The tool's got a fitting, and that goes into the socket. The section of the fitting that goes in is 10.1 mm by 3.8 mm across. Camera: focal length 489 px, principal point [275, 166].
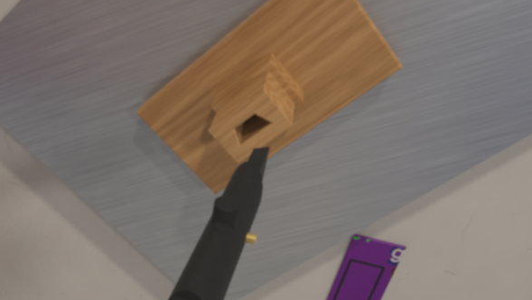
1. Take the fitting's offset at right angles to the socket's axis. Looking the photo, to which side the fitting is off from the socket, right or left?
Right
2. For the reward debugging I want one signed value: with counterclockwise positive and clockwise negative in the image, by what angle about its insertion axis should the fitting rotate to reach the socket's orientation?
-40°
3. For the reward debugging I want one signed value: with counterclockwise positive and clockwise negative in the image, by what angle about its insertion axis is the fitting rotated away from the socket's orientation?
40°
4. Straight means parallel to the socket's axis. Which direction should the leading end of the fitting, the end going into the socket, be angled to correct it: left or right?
left
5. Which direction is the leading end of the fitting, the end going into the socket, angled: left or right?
right
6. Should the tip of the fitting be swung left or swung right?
It should be swung left.
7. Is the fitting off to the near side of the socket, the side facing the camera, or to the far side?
near
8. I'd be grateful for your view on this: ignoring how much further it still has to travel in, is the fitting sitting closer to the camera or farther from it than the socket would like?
closer
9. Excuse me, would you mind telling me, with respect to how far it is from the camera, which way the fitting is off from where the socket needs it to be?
Too near the camera
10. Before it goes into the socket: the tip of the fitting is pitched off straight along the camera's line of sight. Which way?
Toward the lens
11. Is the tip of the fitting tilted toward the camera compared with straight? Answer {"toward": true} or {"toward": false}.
{"toward": true}
